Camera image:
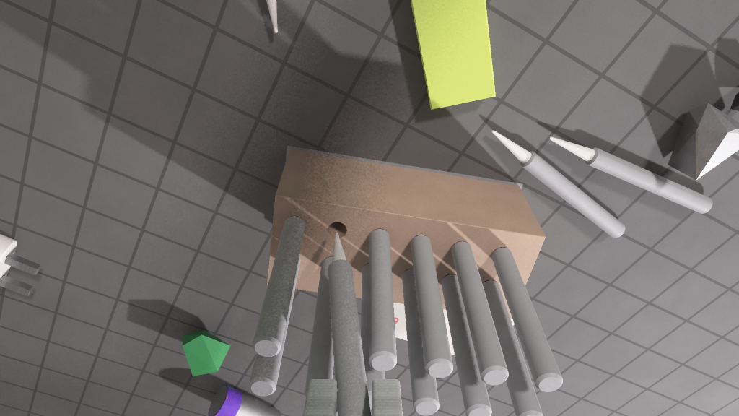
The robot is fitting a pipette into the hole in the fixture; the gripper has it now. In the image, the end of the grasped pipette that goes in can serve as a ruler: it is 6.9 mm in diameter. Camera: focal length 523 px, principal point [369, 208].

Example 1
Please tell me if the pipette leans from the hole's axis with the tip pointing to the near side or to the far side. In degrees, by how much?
Far side, 1°
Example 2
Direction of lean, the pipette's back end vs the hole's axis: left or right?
Right
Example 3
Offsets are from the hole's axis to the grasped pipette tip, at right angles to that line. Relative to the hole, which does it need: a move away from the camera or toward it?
away
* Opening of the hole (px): [337, 230]
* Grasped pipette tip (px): [336, 233]
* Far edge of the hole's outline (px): [336, 237]
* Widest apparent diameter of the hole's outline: 19 px
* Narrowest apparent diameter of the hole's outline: 16 px
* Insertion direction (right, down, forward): [0.00, -0.51, 0.86]
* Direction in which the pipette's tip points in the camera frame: [-0.11, -0.50, 0.86]
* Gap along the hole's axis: 10 mm
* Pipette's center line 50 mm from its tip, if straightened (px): [329, 308]
